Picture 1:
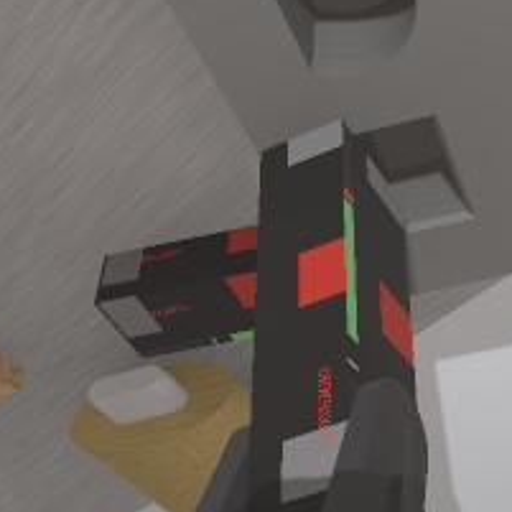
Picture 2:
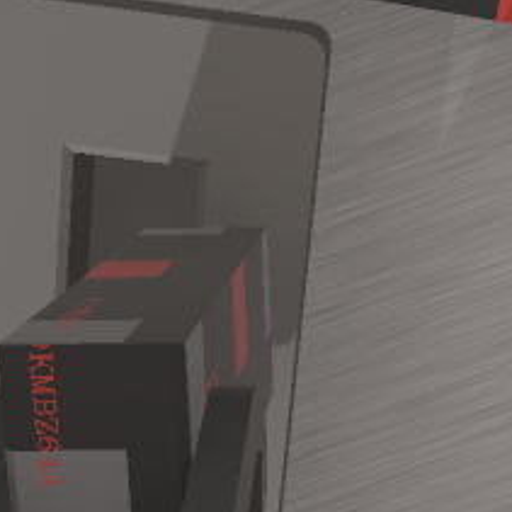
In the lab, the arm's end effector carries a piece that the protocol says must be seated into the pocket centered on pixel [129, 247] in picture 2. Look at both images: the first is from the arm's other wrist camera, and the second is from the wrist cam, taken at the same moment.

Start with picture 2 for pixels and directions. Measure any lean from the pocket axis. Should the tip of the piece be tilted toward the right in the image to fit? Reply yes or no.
no
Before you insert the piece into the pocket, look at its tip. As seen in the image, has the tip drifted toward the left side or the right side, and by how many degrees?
The right side, 1.9 degrees
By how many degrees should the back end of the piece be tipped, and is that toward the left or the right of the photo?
1.9°, toward the right.
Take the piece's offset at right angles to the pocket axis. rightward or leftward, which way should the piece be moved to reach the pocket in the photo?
leftward
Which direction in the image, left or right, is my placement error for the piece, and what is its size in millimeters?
Right, 11.8 mm
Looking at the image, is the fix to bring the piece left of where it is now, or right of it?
The fix is to bring it left.
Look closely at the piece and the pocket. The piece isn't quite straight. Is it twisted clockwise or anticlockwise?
anticlockwise
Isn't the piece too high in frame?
No
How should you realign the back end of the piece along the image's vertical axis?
Tilt it down
